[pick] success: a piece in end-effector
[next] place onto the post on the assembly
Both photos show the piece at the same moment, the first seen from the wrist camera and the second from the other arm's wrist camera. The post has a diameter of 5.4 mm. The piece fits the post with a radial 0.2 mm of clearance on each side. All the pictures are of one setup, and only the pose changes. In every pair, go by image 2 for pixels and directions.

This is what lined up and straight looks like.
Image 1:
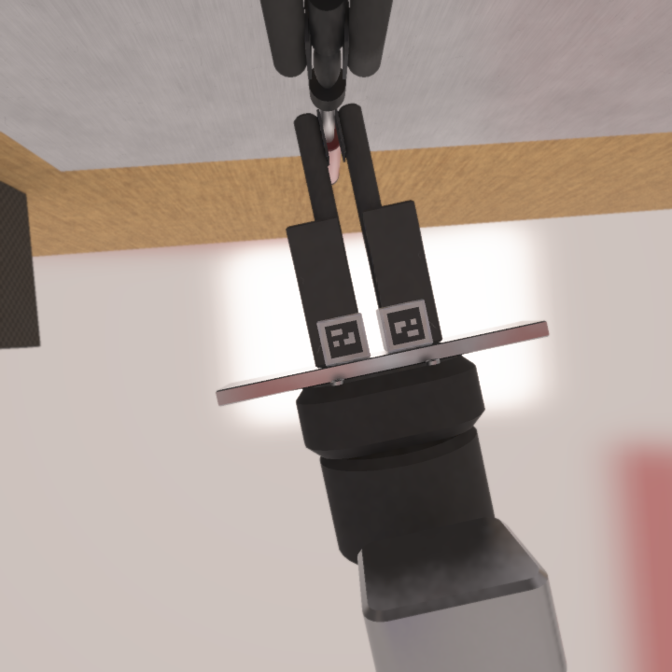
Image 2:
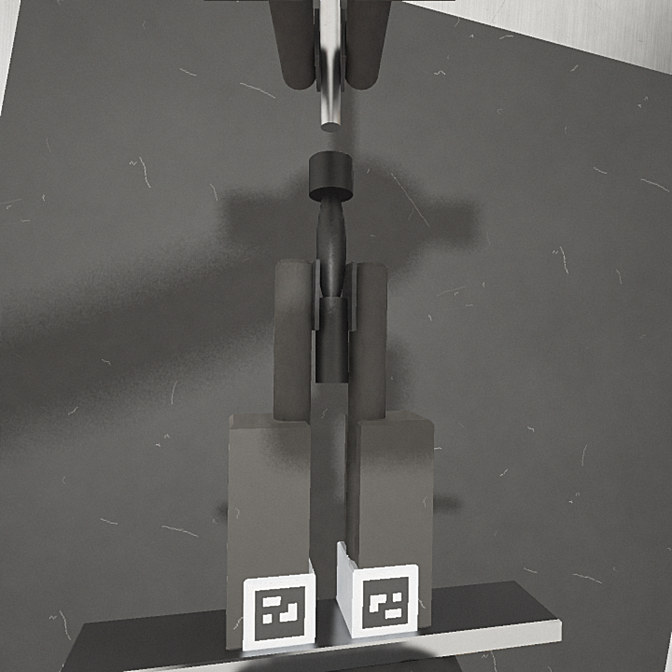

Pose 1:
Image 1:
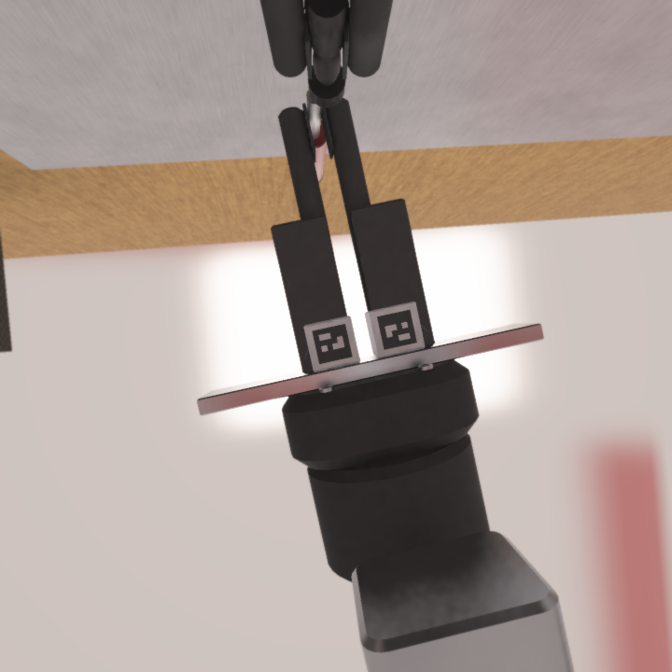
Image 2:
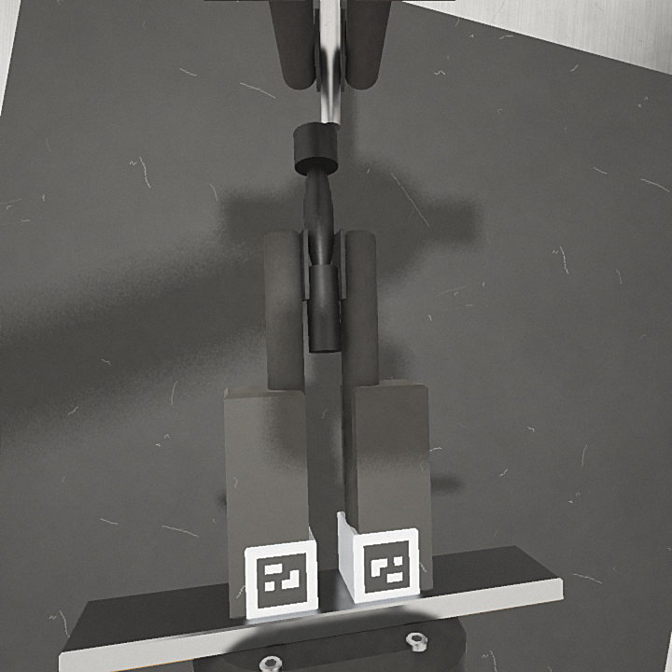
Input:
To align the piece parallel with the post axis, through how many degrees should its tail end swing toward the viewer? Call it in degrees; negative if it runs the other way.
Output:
-2

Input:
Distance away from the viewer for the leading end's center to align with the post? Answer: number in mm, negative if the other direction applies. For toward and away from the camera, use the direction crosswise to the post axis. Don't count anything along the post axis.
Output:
-1

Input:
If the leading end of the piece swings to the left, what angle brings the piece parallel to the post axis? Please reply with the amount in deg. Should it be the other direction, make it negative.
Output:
-3

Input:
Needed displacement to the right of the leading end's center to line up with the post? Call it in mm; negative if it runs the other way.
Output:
4

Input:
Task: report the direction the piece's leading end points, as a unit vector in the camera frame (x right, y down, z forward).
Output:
[-0.05, -0.99, 0.13]

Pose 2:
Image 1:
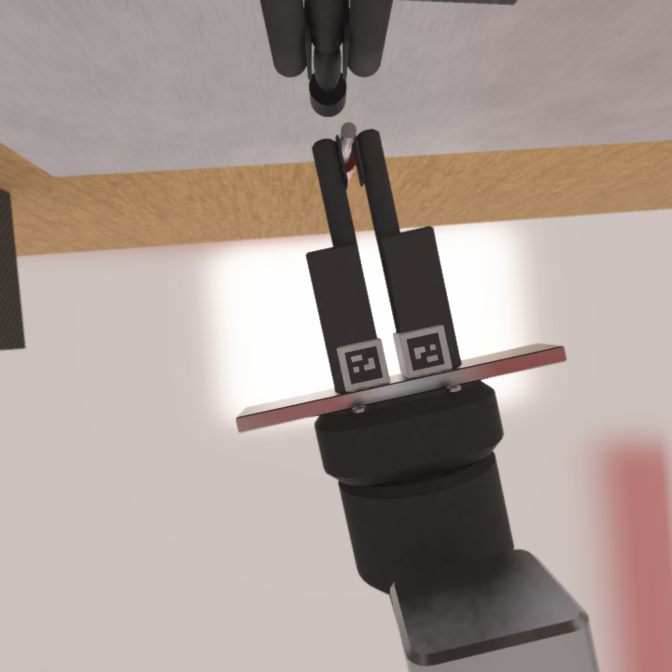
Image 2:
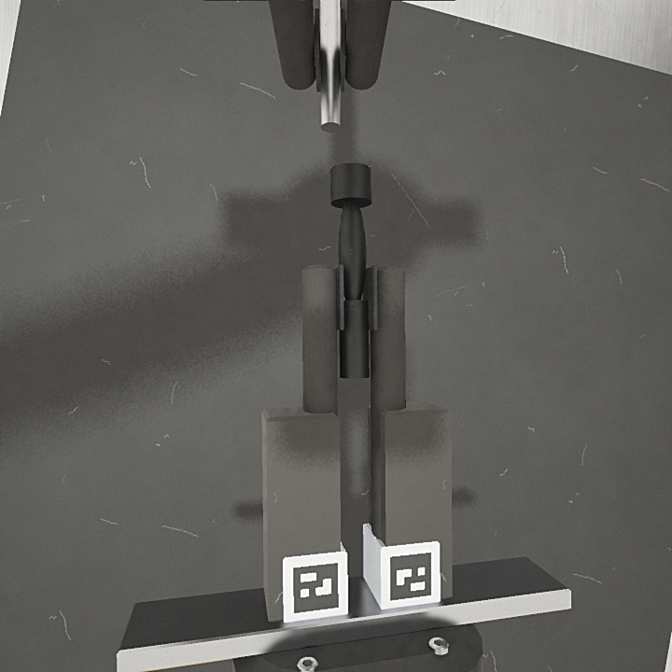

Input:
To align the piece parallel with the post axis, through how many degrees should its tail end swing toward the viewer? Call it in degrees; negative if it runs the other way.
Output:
4

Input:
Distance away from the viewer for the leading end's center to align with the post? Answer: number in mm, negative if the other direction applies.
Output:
-9

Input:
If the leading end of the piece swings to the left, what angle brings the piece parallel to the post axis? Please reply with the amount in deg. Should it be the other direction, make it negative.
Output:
-1

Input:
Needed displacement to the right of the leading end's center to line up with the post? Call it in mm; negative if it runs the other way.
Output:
-5

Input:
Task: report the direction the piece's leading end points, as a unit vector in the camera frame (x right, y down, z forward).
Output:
[-0.02, -1.00, 0.01]

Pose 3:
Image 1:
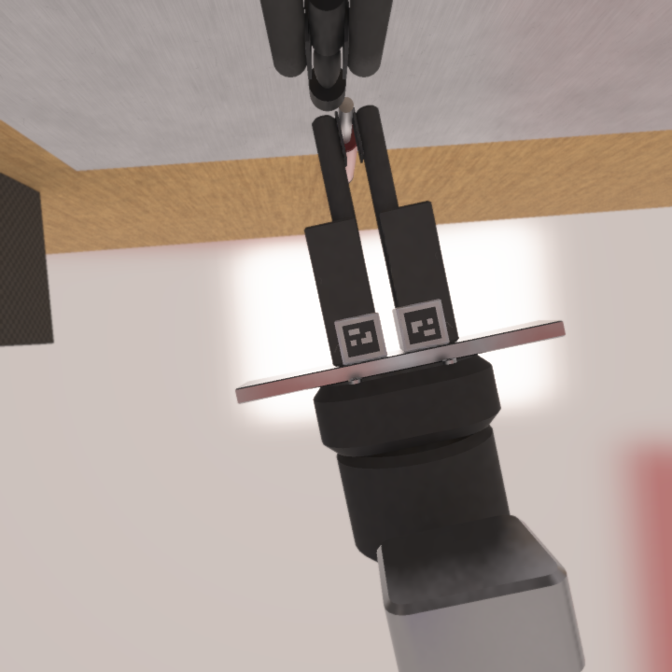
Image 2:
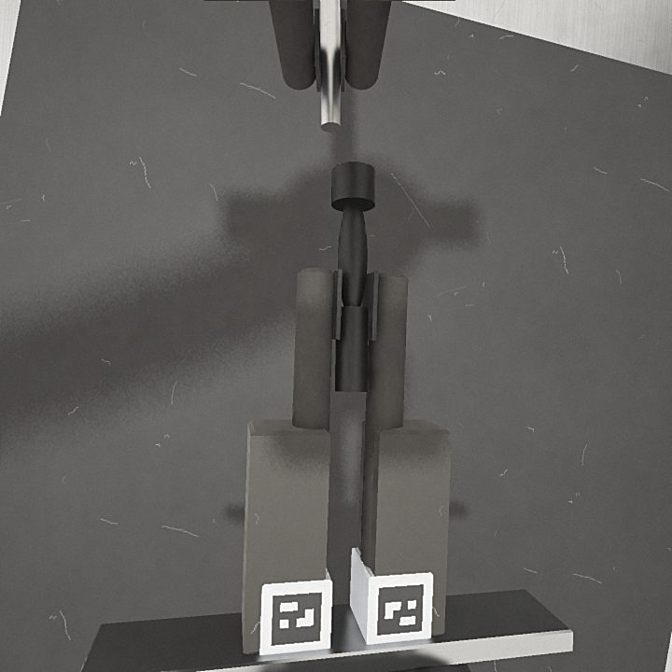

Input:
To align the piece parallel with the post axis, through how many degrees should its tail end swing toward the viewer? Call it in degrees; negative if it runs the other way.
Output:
0

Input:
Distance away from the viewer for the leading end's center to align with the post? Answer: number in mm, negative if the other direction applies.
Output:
-2

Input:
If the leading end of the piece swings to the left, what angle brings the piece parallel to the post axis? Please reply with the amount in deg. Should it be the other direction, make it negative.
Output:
1

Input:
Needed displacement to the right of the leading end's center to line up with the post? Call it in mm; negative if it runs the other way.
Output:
-6

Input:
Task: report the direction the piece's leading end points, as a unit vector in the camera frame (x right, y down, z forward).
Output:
[0.01, -1.00, 0.09]
